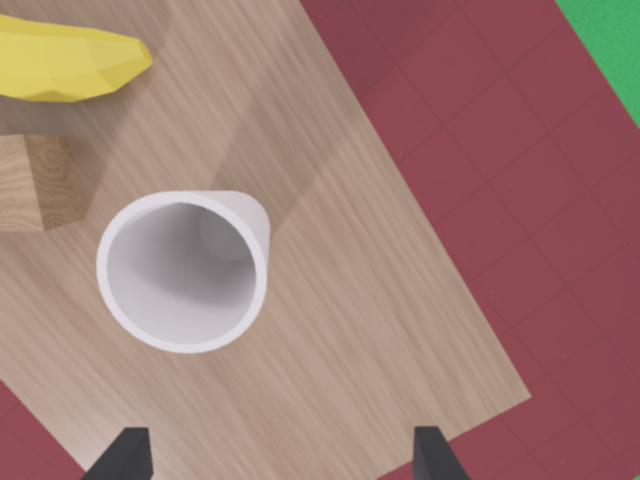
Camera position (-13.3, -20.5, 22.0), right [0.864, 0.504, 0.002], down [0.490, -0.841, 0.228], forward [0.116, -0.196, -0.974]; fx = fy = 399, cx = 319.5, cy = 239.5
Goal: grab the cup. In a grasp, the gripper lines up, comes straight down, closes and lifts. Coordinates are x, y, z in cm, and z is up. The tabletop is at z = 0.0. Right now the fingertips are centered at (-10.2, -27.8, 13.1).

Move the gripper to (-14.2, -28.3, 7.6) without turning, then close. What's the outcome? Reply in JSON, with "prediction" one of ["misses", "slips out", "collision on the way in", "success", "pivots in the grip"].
{"prediction": "success"}
